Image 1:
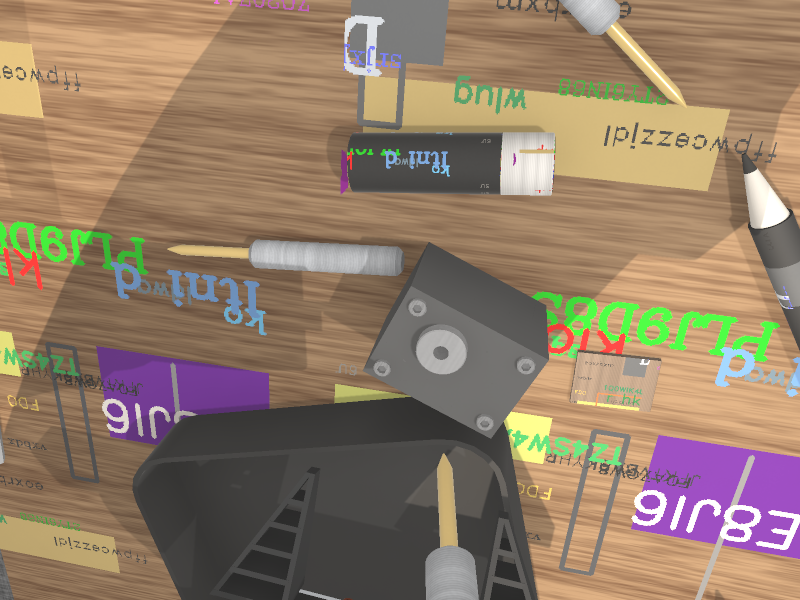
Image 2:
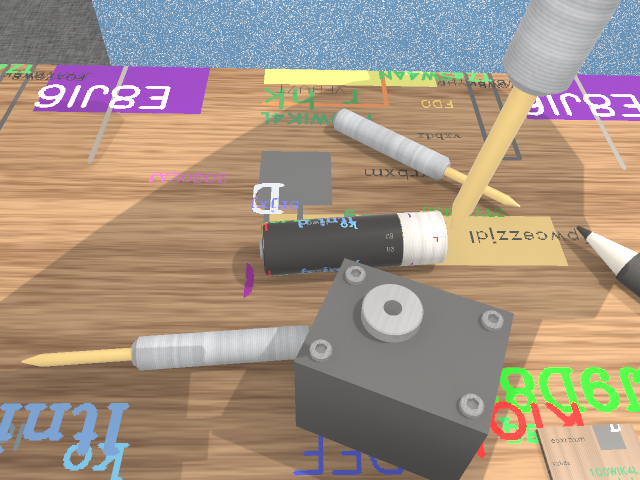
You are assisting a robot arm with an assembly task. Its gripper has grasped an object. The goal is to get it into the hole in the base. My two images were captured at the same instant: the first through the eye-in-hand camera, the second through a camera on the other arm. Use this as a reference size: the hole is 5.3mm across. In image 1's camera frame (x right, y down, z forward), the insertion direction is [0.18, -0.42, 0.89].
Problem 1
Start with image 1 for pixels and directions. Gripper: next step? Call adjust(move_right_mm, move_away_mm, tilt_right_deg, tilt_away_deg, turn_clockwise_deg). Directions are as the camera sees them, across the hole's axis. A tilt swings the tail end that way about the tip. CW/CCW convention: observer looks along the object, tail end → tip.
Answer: adjust(-7.4, -7.4, -9, 0, 0)
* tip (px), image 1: [443, 454]
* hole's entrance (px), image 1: [440, 353]
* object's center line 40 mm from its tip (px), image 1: [450, 569]
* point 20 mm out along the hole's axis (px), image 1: [433, 384]
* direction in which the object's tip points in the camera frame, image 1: [0.02, -0.44, 0.90]
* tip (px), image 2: [451, 228]
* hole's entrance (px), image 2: [392, 307]
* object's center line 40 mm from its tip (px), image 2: [539, 64]
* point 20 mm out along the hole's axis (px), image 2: [402, 263]
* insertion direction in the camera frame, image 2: [-0.03, 0.65, 0.76]
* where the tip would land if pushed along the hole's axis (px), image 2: [420, 332]
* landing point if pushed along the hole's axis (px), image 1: [458, 376]
